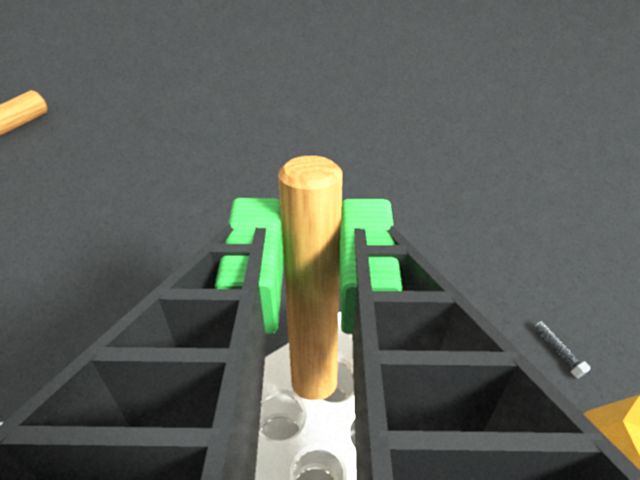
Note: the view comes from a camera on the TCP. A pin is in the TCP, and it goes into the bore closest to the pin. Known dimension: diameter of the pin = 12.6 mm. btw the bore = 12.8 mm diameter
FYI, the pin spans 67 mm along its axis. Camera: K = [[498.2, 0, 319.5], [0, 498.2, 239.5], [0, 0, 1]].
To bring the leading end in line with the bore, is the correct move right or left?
Right

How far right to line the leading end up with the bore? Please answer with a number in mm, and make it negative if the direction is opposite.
5.1

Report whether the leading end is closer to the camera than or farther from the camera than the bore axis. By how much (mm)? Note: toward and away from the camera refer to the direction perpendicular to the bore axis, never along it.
3.4 mm closer

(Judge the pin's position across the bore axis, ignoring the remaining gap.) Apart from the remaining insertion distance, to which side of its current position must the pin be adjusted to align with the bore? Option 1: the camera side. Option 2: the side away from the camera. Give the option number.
2

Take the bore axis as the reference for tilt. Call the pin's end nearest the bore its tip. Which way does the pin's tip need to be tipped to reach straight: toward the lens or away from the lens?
Away from the lens, by 13.3°.

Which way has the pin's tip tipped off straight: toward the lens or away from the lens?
Toward the lens, by 13.3°.

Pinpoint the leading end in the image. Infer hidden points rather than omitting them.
x=314, y=383

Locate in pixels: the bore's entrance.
x=333, y=379

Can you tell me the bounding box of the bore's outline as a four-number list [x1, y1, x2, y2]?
[310, 358, 355, 401]

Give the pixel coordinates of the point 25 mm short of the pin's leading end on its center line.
x=312, y=319

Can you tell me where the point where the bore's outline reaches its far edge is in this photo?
x=335, y=359

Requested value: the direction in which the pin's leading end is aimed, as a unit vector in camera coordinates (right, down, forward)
[0.00, 0.80, 0.59]

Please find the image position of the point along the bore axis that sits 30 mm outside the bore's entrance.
x=342, y=326

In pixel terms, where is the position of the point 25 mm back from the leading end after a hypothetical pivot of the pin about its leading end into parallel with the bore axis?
x=318, y=340

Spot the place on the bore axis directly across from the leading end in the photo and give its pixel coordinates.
x=333, y=375
